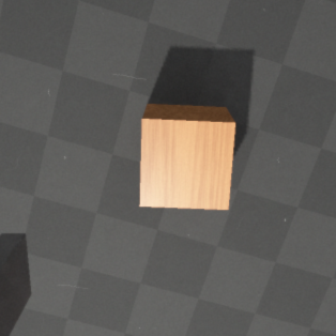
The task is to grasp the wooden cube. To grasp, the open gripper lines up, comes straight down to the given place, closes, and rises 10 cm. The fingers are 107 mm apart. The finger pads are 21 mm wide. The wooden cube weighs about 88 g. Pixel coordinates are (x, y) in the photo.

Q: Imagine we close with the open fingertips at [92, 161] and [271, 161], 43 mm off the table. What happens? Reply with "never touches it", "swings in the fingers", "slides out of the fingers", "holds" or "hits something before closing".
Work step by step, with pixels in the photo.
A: Way in: clear.
The fingers overlap it by 10 mm from their tips.
Width at the pads: 52 mm
Once gripped, the pads press on it head-on.
Weight: about 88 g
Center of mass: [185, 153], 1 mm horizontally from the middle of where it's gripped
The pads can hold that.
Answer: holds
